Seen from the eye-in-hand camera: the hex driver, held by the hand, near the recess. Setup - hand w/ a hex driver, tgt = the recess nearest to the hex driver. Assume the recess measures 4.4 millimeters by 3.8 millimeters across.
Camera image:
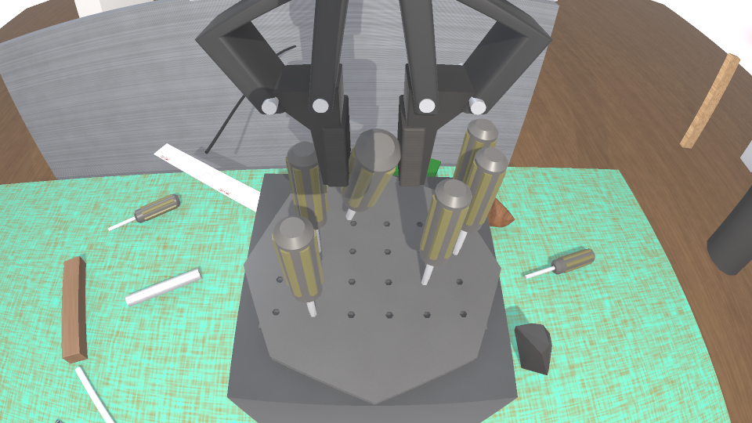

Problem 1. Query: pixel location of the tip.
(349, 217)

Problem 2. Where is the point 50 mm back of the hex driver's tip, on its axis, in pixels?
(363, 185)

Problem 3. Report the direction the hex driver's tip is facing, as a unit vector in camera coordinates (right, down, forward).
[-0.17, 0.27, 0.95]

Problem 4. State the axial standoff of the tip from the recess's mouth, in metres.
0.0327 m

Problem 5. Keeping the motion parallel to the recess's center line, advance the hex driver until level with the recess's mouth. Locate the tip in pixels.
(349, 249)

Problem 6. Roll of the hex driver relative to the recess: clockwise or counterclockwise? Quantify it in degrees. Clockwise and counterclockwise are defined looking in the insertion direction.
Can't tell exactly from this view: somewhere between 35.0 deg clockwise and 7.0 deg counterclockwise. I'd look again from closer, or from another side.

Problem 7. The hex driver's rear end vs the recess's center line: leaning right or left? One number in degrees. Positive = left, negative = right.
-6.7

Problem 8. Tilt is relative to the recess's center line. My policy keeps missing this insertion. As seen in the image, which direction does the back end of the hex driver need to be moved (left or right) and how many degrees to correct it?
Left, 6.7 degrees

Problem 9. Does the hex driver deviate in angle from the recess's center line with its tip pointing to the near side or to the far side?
far side

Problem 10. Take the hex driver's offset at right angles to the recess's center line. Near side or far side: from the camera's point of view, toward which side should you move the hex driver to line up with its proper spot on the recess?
Near side
